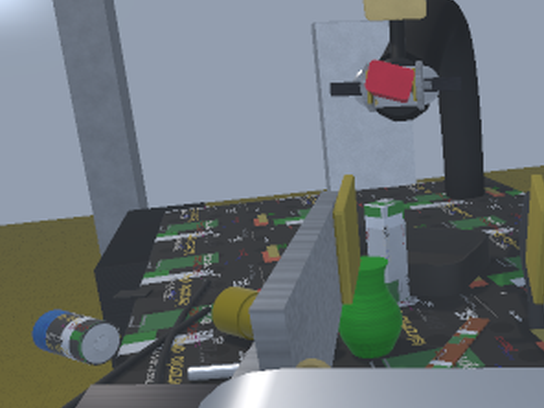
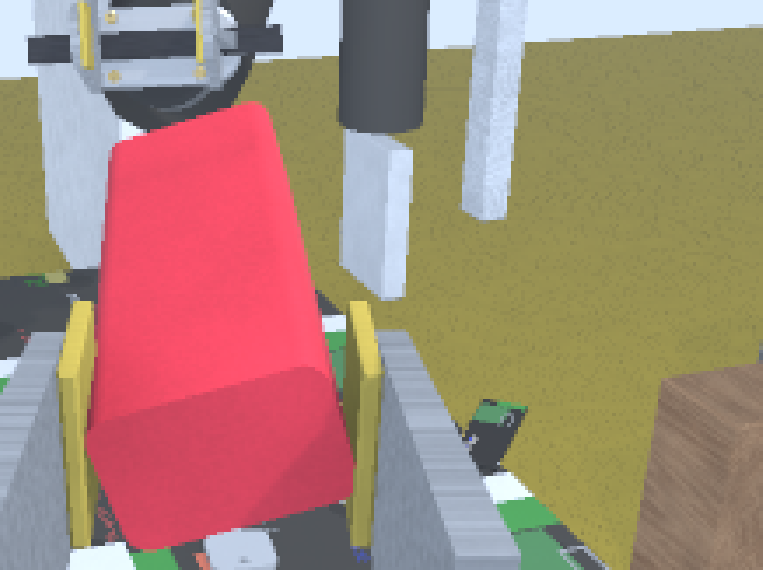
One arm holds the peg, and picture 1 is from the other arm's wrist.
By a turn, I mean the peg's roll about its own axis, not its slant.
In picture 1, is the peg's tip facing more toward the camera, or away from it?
toward
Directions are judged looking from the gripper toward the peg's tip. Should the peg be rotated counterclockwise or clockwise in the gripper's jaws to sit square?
clockwise
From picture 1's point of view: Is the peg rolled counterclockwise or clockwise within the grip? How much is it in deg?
clockwise, 17 deg
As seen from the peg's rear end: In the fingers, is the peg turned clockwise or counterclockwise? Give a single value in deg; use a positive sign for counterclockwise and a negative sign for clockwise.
+17
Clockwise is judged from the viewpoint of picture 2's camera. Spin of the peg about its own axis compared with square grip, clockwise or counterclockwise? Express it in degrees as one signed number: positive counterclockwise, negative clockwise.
+17
